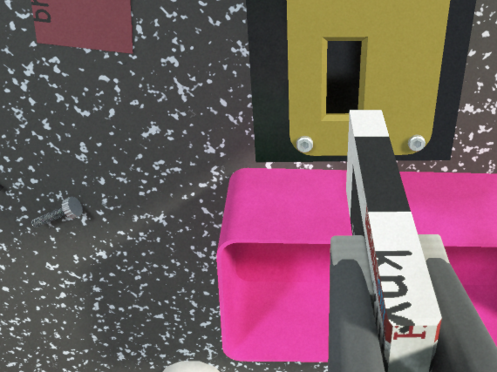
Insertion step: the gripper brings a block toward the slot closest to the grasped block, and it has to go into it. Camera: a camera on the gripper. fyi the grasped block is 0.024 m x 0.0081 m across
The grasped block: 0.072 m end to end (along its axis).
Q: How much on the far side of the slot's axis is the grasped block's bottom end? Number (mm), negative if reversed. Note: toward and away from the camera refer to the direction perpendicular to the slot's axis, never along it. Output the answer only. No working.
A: -3.5
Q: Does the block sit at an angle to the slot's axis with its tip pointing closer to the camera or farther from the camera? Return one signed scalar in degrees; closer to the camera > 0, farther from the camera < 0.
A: 0
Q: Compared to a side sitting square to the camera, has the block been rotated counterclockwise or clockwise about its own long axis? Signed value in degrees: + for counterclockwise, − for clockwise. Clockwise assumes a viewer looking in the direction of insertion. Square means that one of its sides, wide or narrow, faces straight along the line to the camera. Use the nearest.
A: -13
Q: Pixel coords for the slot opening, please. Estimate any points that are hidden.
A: (343, 80)
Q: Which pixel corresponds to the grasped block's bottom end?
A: (362, 150)
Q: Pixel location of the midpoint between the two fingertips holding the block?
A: (383, 257)
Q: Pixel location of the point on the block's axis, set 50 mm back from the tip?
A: (388, 279)
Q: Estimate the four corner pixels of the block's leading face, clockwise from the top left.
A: (352, 111), (377, 111), (372, 185), (348, 185)
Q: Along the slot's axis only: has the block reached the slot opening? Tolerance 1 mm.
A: No
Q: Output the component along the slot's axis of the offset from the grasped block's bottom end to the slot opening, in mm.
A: 54.9 mm
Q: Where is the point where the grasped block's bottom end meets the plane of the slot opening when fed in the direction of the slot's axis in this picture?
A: (346, 70)
